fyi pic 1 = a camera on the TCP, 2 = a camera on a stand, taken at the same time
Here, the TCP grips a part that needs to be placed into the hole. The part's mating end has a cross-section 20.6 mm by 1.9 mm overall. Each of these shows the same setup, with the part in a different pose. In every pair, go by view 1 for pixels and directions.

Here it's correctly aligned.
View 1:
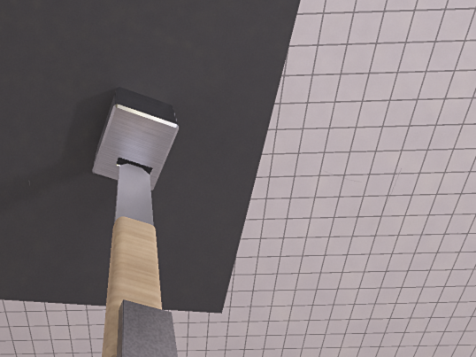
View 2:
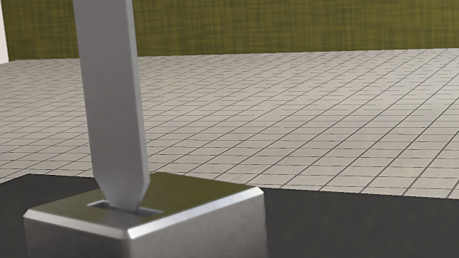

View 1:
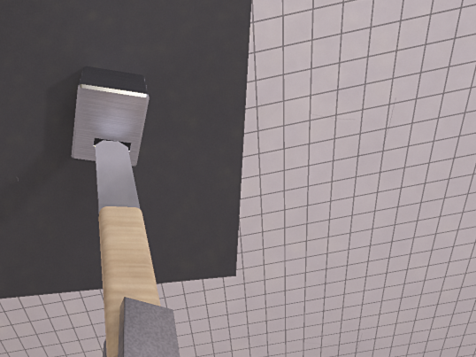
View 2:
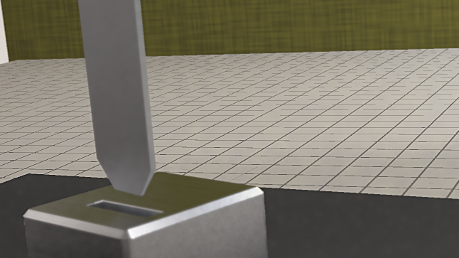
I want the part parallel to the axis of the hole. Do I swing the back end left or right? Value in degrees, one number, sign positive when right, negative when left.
-4
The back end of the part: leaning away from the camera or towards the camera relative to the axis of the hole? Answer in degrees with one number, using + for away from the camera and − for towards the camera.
4
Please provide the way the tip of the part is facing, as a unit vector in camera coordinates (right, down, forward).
[-0.11, -0.58, 0.81]
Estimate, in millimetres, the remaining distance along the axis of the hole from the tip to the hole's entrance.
3 mm
